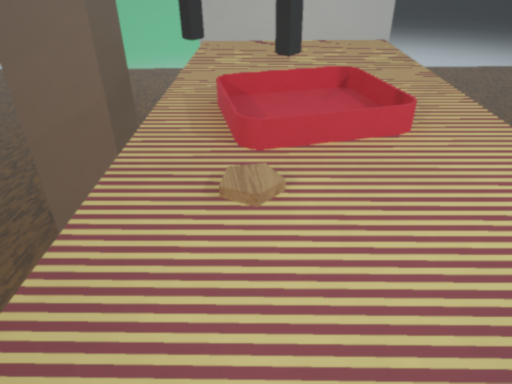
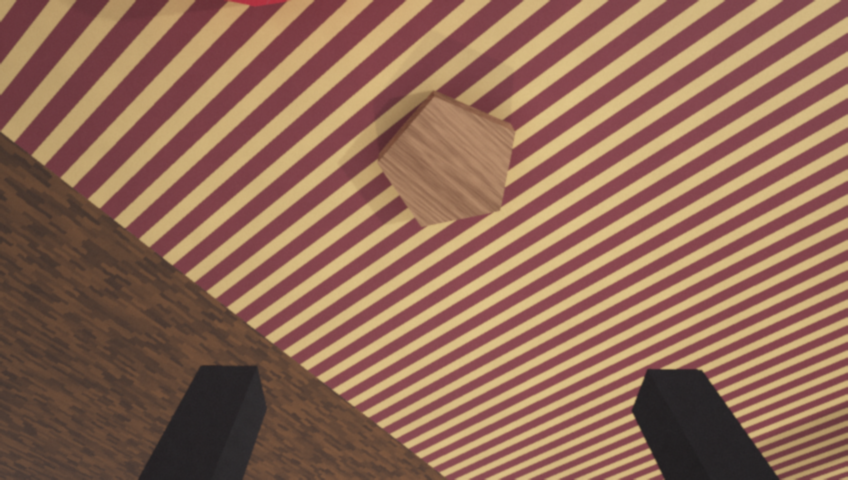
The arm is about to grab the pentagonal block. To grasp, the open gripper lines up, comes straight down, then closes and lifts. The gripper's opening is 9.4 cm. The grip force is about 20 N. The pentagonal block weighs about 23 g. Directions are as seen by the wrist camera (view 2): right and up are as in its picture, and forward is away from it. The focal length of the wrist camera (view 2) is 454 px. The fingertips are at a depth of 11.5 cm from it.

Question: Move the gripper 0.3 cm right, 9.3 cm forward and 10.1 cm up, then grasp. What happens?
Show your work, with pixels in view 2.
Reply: Open fingertips: (341, 95) and (547, 100)
Their height above the table: 0.8 cm
Way in: clear.
The fingers overlap it by 0.5 cm from their tips.
They meet a corner or a slope.
That's too steep for friction to hold.
Answer: It slips out as the fingers close.
